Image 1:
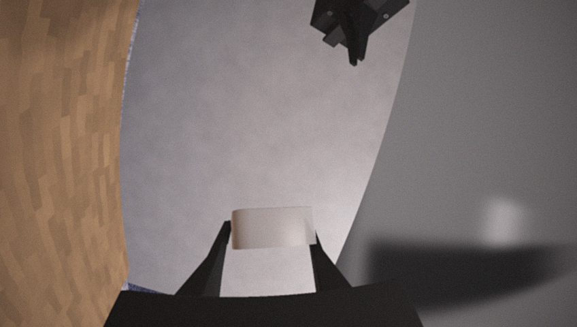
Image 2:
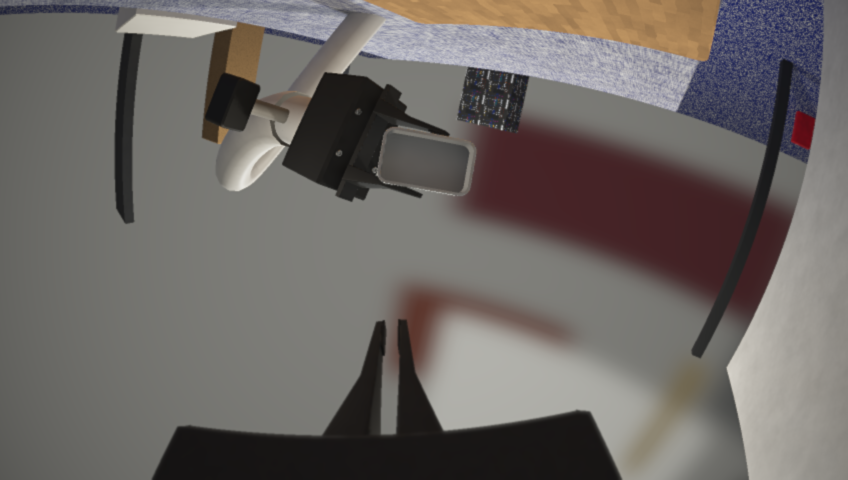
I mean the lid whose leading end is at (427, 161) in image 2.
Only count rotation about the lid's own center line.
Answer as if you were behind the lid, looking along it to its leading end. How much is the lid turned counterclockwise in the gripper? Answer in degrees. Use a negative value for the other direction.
-14.3

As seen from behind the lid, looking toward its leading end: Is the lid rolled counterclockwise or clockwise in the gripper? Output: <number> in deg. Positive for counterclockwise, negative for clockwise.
-14.3

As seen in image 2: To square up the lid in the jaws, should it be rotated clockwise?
yes

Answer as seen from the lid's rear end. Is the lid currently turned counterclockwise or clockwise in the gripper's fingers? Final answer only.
clockwise
